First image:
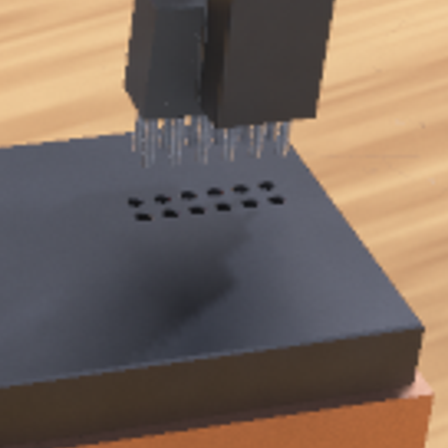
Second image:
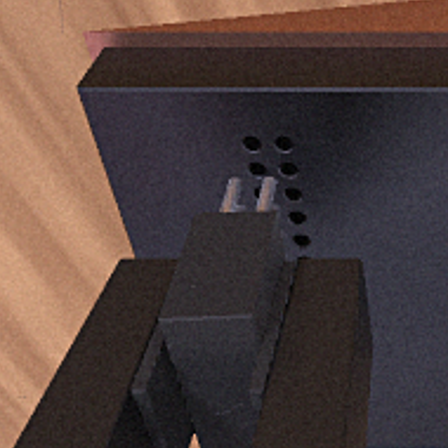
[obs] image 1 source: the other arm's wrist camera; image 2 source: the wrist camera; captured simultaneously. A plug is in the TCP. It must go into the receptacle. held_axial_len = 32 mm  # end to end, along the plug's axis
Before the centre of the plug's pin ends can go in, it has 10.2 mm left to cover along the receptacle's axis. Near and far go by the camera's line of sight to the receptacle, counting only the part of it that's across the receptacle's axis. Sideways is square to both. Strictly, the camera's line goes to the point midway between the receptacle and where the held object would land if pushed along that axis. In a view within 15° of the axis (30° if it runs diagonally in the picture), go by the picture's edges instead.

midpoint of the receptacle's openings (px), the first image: [205, 200]
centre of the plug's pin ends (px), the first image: [209, 151]
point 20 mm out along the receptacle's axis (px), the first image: [215, 102]
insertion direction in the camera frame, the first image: [-0.01, 0.77, 0.64]
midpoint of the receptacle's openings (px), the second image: [279, 207]
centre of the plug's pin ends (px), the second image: [266, 247]
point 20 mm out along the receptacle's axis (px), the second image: [254, 290]
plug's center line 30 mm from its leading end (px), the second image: [232, 392]
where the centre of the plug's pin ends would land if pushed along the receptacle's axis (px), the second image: [278, 207]
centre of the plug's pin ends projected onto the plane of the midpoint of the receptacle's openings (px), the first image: [204, 200]

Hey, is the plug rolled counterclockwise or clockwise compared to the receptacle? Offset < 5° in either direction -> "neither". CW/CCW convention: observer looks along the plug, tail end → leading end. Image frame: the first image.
neither

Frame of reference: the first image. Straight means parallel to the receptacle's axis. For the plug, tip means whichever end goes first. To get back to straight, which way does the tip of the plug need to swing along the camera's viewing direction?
Toward the camera

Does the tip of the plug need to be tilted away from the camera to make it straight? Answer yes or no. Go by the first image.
no
